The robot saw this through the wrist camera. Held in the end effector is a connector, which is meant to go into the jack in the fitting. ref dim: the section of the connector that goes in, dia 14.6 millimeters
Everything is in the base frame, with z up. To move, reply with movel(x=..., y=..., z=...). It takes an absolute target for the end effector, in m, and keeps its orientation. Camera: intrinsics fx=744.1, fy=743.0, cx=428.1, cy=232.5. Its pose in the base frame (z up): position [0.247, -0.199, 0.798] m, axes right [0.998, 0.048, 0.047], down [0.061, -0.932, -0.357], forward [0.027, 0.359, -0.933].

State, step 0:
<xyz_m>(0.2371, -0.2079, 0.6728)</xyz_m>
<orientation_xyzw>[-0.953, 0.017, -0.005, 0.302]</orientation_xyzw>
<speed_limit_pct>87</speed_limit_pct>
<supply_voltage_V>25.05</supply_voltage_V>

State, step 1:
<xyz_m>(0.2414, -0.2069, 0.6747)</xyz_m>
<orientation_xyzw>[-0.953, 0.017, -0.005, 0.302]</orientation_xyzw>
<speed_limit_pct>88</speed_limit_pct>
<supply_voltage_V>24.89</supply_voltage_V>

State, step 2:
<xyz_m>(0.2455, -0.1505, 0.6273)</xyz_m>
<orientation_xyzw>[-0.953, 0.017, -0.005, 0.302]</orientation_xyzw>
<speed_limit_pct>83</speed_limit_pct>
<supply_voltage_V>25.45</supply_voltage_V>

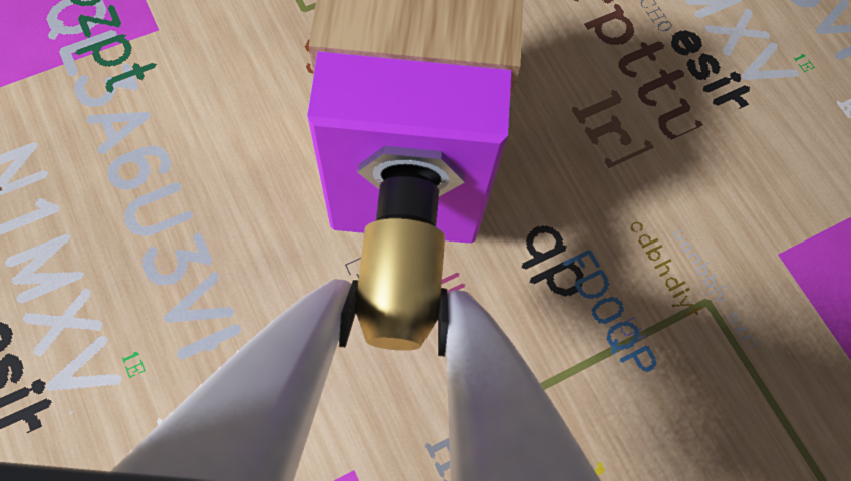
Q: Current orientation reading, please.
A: [-0.953, 0.017, -0.005, 0.302]
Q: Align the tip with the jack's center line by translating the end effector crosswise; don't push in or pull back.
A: movel(x=0.2456, y=-0.1505, z=0.6262)
